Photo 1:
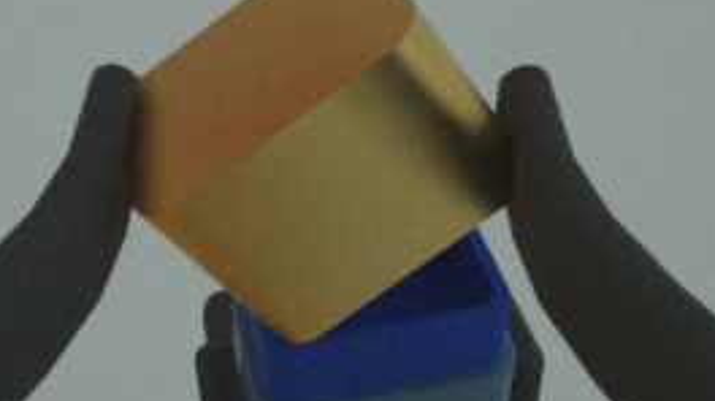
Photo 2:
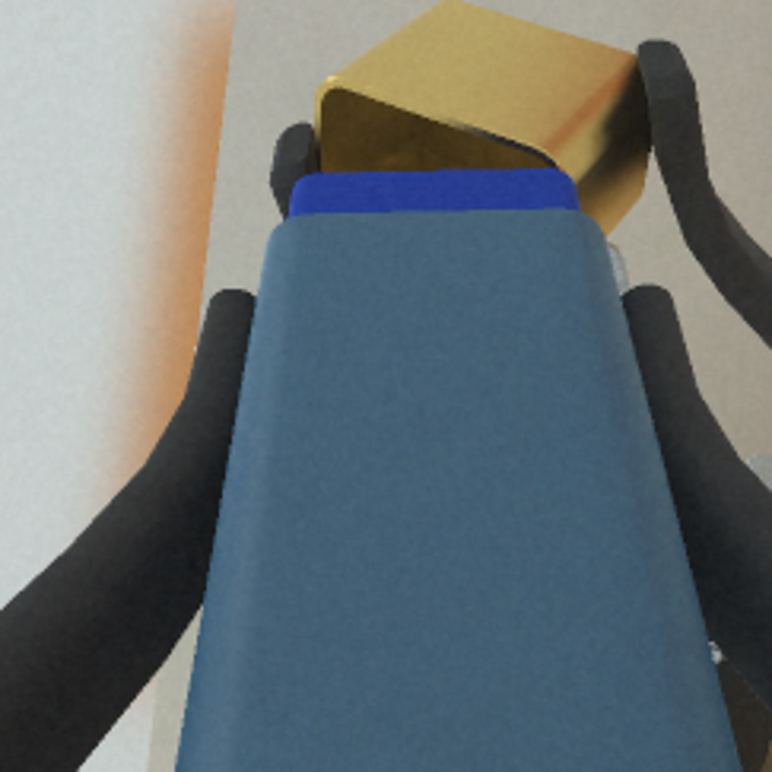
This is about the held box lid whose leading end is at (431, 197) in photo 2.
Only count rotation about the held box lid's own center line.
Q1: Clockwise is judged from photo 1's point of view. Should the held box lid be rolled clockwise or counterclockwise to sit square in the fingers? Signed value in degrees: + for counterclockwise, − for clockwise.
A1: -20

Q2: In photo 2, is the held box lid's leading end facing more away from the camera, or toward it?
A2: Toward

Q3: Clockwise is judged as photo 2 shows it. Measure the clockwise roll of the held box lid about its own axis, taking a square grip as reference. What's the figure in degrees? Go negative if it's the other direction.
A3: 20
